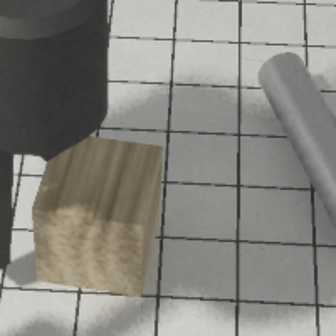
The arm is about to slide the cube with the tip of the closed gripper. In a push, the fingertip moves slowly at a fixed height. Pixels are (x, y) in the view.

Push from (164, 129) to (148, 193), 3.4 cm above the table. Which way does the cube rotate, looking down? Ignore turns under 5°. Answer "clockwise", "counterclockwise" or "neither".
clockwise
